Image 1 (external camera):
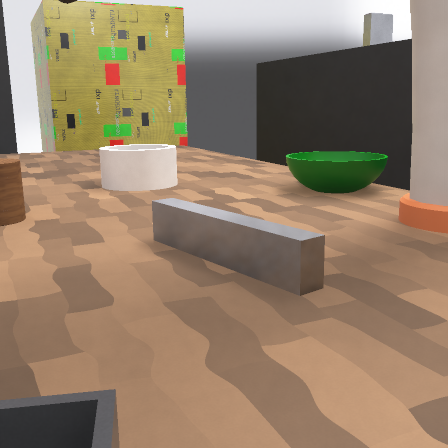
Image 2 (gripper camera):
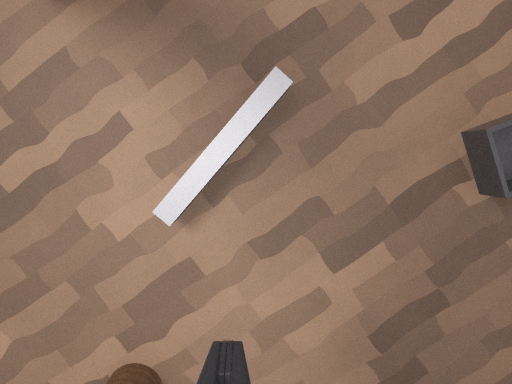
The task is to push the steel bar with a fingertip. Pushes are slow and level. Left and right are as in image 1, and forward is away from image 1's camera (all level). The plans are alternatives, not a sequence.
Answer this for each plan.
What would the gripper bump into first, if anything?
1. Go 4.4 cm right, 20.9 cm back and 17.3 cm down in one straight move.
The table
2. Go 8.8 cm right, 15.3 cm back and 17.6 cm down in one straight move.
The table
